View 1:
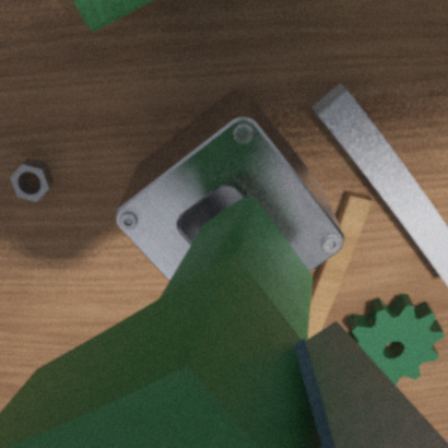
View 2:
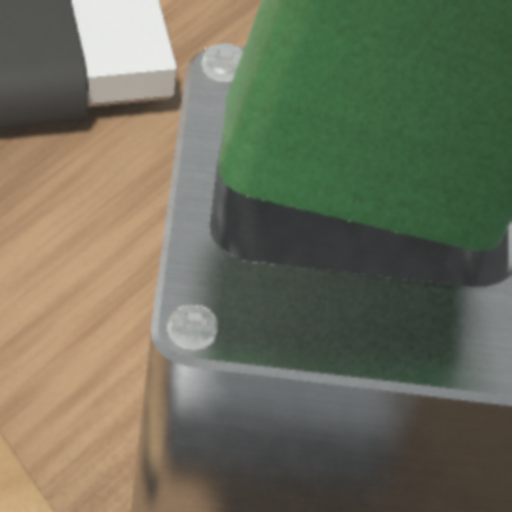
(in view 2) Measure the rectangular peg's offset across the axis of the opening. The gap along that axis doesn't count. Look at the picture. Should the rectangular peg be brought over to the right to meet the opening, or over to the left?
right
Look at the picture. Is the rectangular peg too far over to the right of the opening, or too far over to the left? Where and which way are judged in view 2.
left
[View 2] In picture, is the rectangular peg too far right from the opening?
No
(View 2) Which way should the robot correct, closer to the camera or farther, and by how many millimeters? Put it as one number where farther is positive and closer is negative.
+7.0 mm
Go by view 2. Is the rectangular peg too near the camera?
Yes
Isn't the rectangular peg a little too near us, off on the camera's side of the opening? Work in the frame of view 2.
Yes
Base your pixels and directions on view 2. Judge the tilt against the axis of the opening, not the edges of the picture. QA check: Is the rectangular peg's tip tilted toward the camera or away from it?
The tip is tilted 7° toward the camera.
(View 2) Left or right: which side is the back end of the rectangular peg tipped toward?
Right
